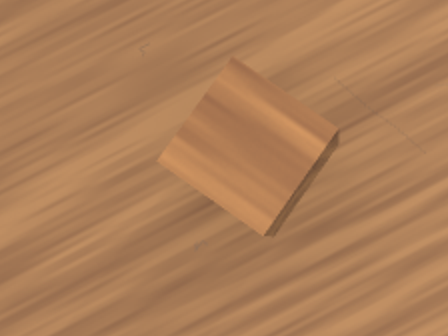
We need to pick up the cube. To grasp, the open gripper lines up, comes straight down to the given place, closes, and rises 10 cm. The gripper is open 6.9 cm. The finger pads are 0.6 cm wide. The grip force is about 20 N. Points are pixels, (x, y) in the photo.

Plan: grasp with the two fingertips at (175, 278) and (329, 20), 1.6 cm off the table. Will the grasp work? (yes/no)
yes
